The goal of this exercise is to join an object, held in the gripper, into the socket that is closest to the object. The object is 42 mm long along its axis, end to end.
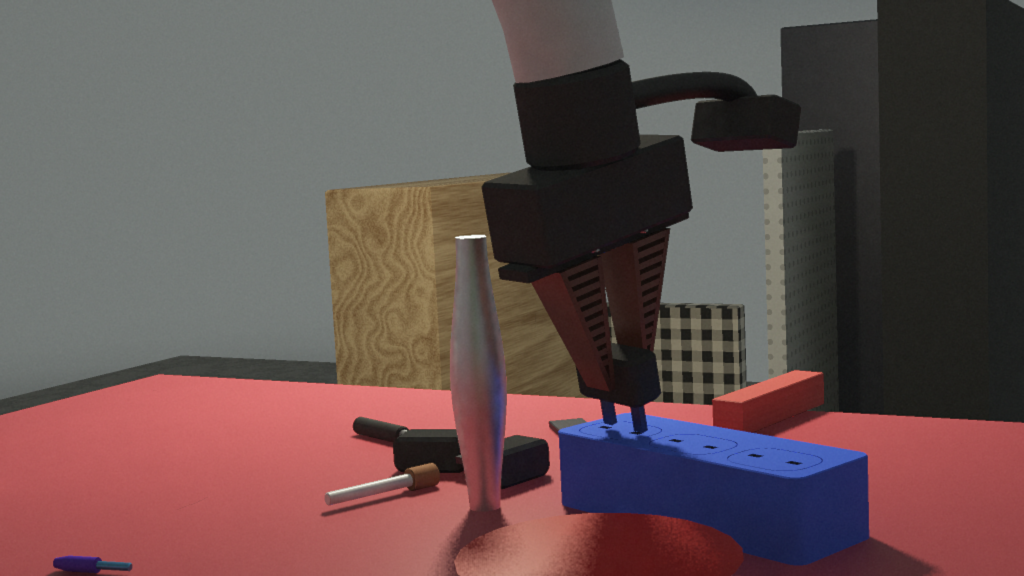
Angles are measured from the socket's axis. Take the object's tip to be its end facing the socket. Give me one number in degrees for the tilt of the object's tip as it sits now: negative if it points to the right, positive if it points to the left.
-6°
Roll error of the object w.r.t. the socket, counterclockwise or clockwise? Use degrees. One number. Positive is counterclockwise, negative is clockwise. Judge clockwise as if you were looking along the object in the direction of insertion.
-1
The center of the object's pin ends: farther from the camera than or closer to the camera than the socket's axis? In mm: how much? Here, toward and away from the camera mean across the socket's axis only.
Hard to tell from this view: somewhere between 11.0 mm closer and 1.0 mm closer. I'd look again from closer, or from another side.
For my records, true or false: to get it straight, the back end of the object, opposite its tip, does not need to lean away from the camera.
False
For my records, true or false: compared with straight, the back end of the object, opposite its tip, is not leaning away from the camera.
True
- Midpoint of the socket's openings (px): (620, 430)
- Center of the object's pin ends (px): (625, 427)
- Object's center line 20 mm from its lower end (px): (619, 391)
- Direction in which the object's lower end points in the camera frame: [0.17, 0.95, 0.27]
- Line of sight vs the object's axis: 67 degrees
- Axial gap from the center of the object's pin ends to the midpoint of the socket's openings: 2.5 mm
